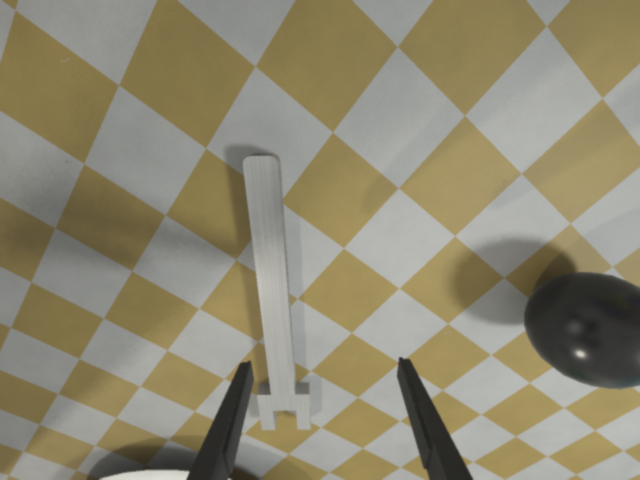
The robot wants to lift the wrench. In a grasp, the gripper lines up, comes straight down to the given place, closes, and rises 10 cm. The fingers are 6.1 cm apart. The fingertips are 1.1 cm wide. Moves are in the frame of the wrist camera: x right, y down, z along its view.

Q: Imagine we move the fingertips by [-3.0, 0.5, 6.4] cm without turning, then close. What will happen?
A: It's held firmly, and lifts cleanly.

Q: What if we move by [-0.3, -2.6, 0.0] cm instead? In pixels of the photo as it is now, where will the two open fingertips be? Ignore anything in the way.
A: [246, 306] and [390, 303]

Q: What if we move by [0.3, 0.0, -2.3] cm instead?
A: [246, 399] and [424, 395]

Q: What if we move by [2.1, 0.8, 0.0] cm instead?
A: [302, 388] and [447, 385]
